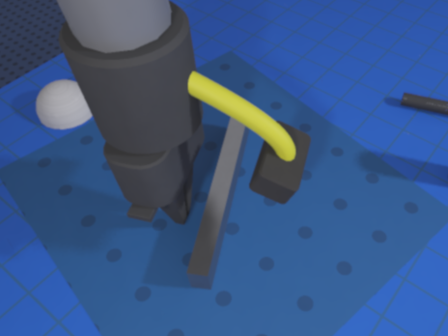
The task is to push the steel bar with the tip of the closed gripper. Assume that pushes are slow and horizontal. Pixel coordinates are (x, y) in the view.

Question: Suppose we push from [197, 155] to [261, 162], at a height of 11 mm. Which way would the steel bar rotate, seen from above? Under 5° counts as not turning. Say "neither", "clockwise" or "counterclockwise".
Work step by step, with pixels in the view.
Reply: In the view, it goes mostly right.
The center of mass is at [222, 191].
The push's line passes above the center of mass.
Pushing right, above the center of mass, turns it clockwise.
Answer: clockwise
